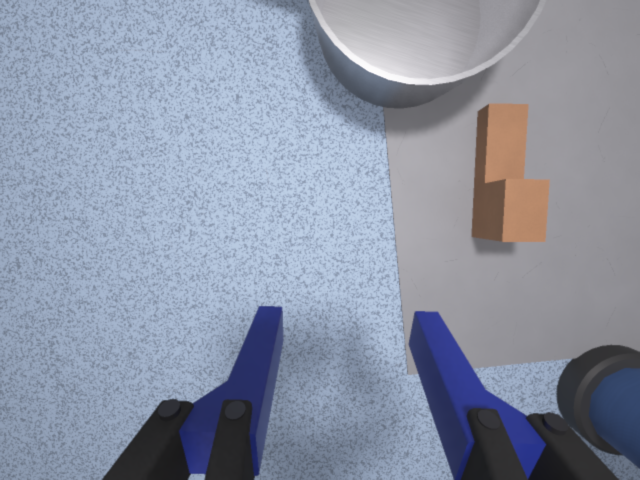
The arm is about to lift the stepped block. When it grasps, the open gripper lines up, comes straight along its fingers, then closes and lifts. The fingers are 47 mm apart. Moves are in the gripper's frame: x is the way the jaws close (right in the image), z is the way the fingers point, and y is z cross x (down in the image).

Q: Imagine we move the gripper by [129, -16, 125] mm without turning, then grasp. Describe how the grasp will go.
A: It's held firmly, and lifts cleanly.
